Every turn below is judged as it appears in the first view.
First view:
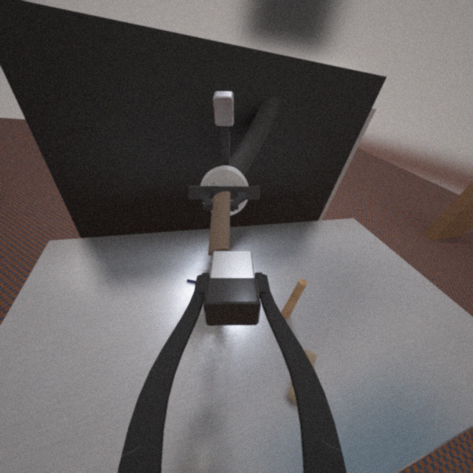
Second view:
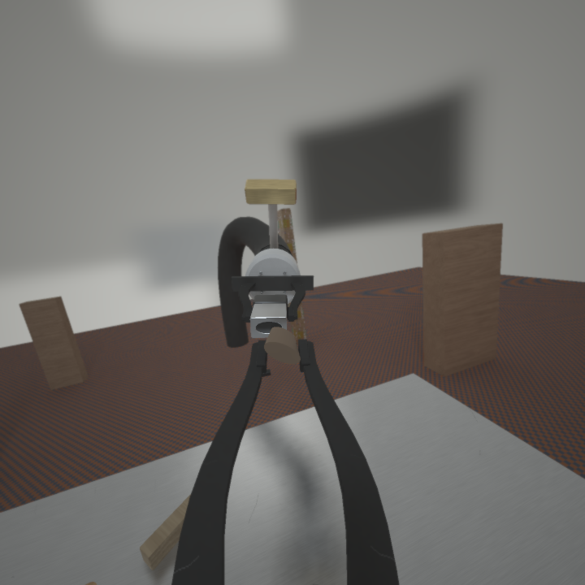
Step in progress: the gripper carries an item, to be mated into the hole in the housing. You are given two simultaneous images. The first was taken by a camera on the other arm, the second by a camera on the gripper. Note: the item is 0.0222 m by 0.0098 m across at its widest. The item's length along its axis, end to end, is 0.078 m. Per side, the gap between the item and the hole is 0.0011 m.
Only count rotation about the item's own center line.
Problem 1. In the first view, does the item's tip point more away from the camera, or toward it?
Toward
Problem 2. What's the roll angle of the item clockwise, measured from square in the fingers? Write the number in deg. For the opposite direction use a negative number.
-25
